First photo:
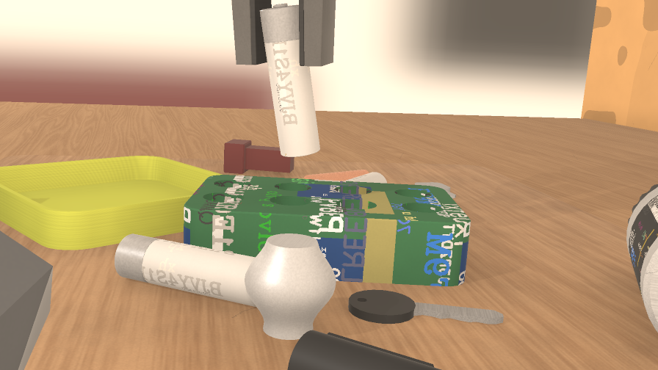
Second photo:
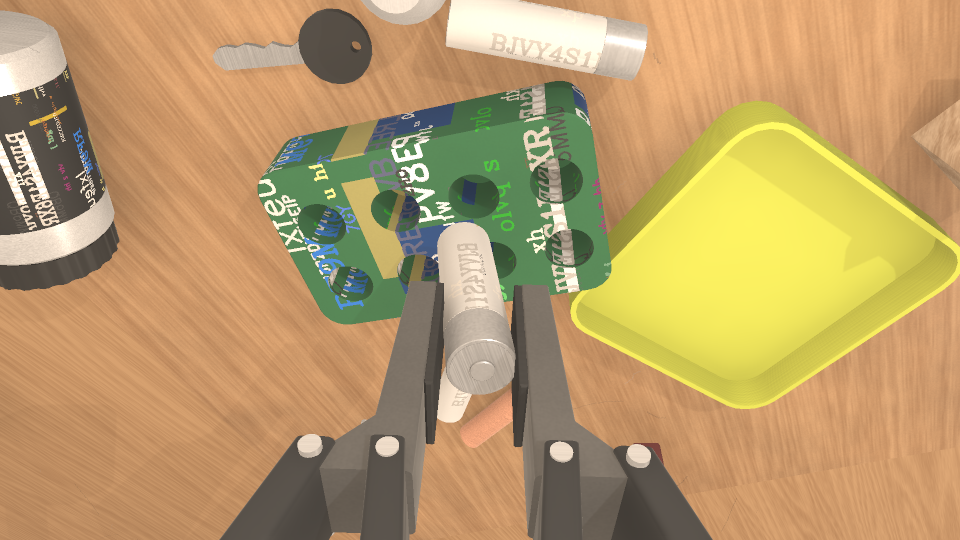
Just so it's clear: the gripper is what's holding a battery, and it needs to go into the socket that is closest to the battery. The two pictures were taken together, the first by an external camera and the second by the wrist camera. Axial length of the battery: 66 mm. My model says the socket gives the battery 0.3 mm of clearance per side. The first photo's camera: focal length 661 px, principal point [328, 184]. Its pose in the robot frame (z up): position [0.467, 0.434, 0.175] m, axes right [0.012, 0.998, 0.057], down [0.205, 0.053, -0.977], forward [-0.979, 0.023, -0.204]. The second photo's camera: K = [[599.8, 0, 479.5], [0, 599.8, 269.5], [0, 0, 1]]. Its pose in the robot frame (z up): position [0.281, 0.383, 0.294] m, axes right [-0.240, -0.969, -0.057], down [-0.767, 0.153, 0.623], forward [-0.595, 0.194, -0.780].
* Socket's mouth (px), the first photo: [290, 200]
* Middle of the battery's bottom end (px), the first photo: [300, 152]
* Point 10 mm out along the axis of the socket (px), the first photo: [291, 179]
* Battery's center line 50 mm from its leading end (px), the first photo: [285, 42]
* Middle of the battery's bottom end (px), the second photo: [463, 245]
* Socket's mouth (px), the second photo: [473, 197]
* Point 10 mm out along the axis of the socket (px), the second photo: [472, 211]
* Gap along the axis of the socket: 22.0 mm
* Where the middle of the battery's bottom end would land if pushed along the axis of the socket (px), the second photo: [468, 210]
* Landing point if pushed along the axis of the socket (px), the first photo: [298, 198]
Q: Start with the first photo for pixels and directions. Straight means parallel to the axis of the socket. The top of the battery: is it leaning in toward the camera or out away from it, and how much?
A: In toward the camera, 4.9 degrees
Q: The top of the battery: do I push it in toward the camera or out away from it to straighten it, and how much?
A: Out away from the camera, 4.9 degrees
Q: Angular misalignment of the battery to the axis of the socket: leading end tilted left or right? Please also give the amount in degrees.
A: Right, 10.4°
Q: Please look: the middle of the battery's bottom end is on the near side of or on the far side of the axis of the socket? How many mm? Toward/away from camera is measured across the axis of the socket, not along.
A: Far side, 5.2 mm
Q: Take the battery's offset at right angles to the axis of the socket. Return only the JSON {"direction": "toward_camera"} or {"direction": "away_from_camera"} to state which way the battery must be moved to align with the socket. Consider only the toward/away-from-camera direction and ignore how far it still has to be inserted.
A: {"direction": "toward_camera"}
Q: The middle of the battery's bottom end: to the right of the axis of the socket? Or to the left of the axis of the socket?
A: Right
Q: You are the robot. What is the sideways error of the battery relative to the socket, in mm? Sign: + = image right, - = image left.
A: +3.7 mm
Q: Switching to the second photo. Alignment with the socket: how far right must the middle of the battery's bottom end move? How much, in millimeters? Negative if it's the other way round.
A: 1.4
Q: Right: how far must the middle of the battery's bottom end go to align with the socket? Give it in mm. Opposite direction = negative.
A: 1.4
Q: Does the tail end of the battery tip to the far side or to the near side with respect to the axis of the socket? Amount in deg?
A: Near side, 8.5°
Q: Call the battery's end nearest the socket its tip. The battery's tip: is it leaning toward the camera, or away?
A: away
